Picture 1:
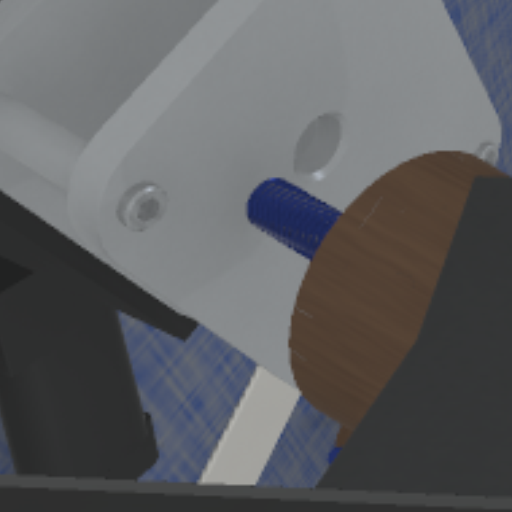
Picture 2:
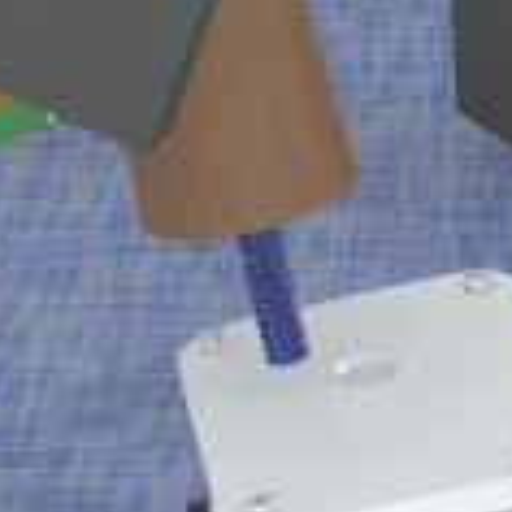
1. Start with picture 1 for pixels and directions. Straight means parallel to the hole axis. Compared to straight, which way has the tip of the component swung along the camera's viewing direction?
Away from the camera
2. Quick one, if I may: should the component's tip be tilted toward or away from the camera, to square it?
Toward
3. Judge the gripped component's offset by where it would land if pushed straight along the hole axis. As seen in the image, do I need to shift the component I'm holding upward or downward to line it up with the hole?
upward
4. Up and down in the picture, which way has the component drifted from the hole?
Down
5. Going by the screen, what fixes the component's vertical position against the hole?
Bring it higher
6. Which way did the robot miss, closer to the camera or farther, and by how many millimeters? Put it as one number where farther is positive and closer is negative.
-6 mm
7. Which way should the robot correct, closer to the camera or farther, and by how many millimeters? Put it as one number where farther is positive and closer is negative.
+6 mm
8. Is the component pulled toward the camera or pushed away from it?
pulled
